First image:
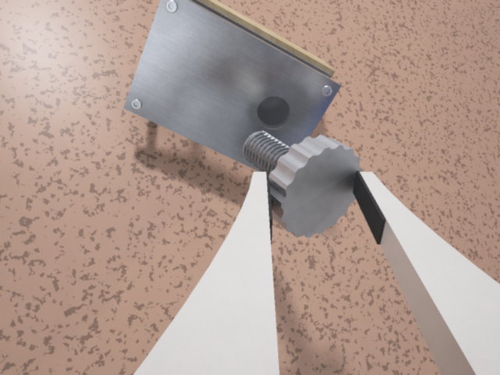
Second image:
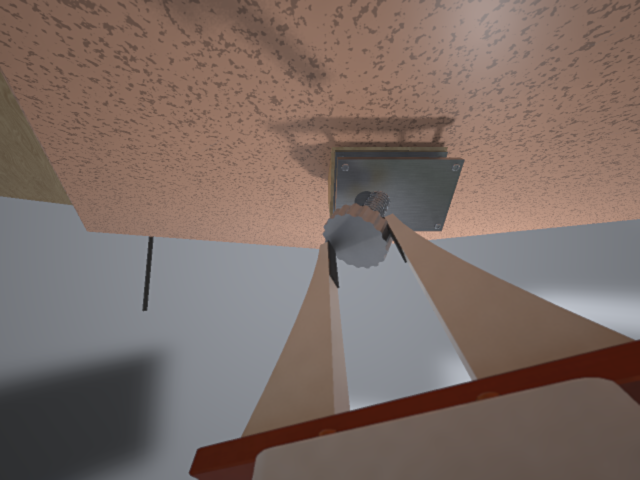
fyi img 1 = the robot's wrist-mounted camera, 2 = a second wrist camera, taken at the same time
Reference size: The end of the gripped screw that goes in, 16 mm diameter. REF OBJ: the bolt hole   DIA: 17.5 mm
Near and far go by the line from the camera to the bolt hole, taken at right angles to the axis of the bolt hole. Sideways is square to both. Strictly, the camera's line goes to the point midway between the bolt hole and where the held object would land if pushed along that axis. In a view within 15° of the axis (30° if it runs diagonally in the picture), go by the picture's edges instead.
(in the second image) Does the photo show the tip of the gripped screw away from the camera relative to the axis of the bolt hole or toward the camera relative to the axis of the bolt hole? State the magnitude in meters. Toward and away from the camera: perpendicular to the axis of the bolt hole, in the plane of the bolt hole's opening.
0.0076 m toward

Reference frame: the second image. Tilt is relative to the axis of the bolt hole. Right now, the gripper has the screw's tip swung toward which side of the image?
Right

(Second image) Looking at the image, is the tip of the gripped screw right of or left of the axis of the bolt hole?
Right

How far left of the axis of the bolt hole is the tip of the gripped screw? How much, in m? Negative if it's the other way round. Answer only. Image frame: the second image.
-0.0094

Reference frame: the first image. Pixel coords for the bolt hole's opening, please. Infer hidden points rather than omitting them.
(273, 113)

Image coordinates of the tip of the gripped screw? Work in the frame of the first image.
(257, 146)

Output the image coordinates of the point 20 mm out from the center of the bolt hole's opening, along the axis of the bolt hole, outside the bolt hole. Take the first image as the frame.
(275, 125)

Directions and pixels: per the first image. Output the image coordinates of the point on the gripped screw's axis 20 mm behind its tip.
(281, 164)

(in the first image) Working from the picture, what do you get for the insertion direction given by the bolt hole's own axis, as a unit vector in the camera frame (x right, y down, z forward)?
[0.00, -0.47, 0.88]

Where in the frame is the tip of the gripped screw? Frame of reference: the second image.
(379, 200)

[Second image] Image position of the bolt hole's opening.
(365, 201)

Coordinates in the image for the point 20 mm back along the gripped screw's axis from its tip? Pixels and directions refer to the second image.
(369, 216)

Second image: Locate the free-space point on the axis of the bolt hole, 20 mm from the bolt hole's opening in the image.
(370, 212)

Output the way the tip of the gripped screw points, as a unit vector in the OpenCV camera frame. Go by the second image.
[0.47, -0.61, 0.64]

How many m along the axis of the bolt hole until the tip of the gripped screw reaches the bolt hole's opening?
0.0254 m

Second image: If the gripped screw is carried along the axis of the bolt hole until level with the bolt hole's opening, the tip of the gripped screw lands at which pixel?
(371, 187)

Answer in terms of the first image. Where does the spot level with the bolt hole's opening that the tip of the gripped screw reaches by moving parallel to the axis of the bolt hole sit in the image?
(256, 128)

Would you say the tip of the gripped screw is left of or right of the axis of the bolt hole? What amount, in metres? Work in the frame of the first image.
0.0096 m left
